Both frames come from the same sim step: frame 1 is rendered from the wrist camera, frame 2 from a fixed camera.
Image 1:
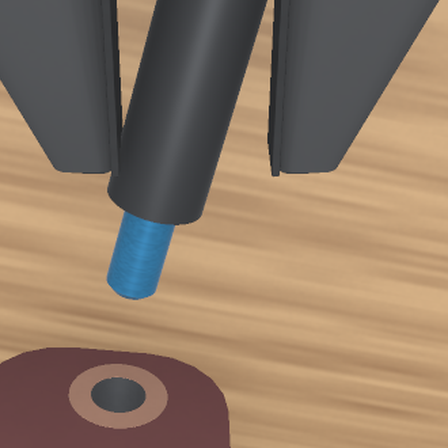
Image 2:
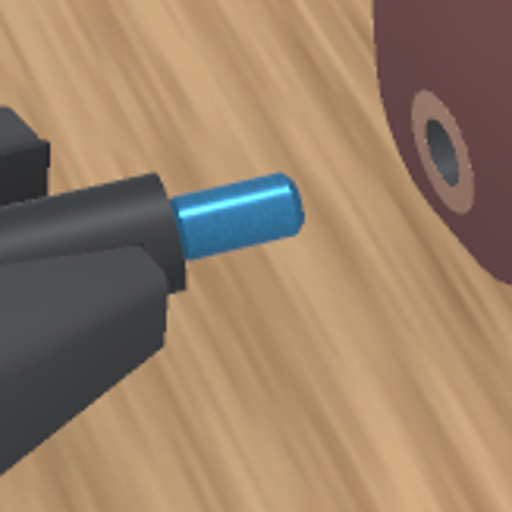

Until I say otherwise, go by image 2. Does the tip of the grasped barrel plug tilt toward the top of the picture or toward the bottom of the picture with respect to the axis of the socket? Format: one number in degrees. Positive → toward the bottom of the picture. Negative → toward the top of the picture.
5.9
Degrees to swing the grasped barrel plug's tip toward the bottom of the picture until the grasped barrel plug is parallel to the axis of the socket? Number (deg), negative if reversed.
-5.9
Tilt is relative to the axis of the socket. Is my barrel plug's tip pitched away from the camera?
No.
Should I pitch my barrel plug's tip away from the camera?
Yes.
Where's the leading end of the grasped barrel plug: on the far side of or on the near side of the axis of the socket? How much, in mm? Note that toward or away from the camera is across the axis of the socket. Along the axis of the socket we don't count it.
0 mm
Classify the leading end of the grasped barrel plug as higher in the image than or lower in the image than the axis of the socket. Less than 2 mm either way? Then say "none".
none
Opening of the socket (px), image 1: (118, 394)
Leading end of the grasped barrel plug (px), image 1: (129, 289)
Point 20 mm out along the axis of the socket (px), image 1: (131, 238)
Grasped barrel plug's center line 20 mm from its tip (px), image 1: (177, 120)
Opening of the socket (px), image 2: (442, 152)
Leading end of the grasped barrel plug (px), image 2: (297, 201)
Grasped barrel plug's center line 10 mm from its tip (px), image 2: (181, 228)
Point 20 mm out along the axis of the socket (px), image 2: (231, 226)
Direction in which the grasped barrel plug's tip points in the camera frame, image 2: [0.92, -0.26, 0.31]
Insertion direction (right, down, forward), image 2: [0.84, -0.36, 0.41]
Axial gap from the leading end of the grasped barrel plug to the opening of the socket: 14 mm
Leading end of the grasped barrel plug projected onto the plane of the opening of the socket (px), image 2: (441, 151)
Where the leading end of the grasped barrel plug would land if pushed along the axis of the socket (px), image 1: (120, 394)
